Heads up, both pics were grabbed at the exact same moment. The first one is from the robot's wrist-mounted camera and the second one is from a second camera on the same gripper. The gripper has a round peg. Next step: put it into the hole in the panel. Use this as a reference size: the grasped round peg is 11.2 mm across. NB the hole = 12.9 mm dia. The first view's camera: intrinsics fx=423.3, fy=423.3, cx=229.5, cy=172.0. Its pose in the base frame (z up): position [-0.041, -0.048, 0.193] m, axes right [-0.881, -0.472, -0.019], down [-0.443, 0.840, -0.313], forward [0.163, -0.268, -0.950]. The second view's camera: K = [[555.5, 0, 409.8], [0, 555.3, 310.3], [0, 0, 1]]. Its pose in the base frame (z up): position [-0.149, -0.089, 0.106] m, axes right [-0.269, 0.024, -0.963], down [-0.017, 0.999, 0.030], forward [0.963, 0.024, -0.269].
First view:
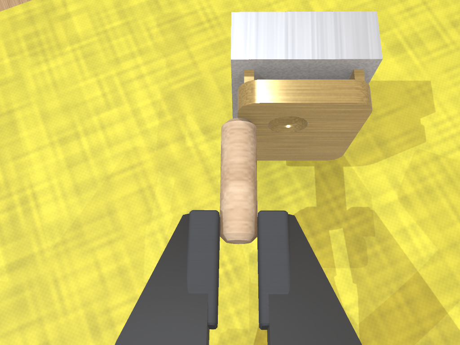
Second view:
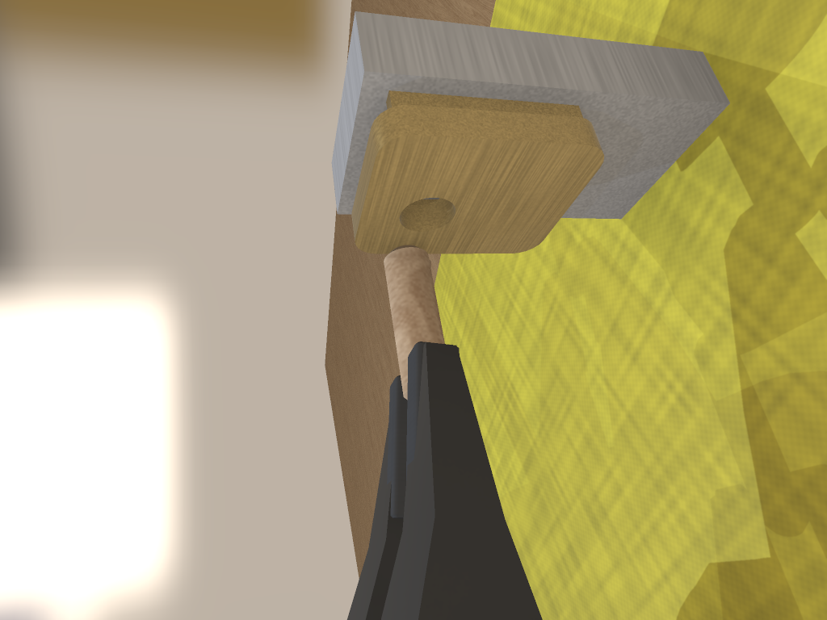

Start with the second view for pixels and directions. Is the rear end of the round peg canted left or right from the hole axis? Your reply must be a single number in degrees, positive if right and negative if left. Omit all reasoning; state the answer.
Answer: 0
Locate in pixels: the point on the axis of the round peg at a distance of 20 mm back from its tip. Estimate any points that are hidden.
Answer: x=417, y=325
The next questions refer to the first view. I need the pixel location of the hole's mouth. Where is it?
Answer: x=287, y=124
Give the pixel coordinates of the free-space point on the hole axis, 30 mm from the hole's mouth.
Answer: x=290, y=215
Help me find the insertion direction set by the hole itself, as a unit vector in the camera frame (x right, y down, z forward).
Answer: [0.01, -0.95, 0.31]
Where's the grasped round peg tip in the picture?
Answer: x=238, y=123
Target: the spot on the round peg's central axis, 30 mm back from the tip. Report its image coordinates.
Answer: x=238, y=214
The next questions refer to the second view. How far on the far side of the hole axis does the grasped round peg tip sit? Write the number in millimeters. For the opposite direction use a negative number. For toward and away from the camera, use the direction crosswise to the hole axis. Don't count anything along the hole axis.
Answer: 14.3
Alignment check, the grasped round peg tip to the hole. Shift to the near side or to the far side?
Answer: near side
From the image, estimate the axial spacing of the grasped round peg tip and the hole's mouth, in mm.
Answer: 0.2 mm
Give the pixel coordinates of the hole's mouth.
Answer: x=427, y=215
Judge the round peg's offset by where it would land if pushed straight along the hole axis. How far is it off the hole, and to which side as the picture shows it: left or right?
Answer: 6.9 mm to the left
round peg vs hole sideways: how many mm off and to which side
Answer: 6.9 mm, left
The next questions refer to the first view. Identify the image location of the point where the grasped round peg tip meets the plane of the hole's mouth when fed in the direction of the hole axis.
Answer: x=238, y=122
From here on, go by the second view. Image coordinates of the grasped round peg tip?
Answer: x=405, y=253
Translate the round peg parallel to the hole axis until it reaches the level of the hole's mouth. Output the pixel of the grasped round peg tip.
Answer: x=405, y=252
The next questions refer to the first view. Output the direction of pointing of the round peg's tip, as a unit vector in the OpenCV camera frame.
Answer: [0.01, -0.95, 0.31]
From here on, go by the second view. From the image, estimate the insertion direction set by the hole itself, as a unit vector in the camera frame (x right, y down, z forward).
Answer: [-0.15, -0.89, 0.42]
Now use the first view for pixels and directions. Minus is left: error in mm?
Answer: -15.7 mm
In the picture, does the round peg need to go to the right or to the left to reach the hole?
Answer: It needs to go to the right.
